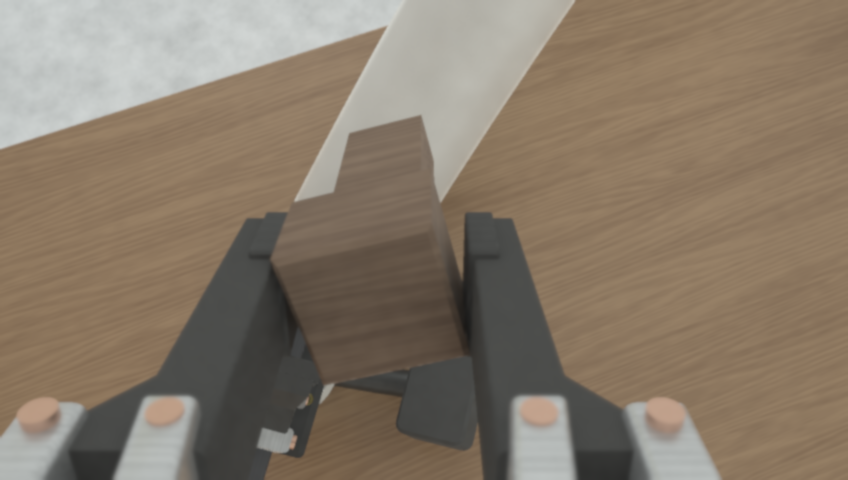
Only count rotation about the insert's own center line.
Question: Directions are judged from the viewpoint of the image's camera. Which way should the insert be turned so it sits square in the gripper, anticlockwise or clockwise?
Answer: Clockwise
